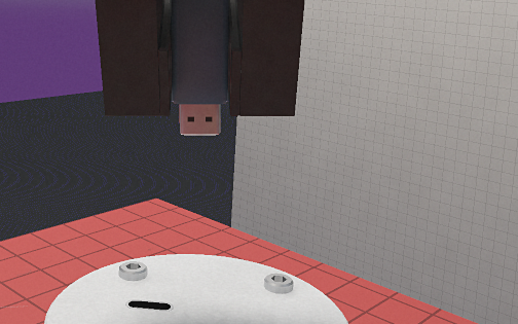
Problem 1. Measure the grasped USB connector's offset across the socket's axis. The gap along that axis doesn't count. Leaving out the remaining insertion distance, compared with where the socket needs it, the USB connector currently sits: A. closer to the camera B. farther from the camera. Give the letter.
B
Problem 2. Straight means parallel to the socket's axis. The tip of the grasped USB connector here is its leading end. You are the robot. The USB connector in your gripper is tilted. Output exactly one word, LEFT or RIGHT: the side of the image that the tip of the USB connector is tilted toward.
RIGHT
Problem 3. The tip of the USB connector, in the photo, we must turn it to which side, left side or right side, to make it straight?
left
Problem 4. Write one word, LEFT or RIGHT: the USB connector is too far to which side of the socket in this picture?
RIGHT
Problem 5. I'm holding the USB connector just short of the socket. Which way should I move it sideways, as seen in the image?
Left.
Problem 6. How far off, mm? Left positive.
-9 mm
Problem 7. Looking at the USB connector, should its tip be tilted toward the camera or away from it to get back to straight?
toward
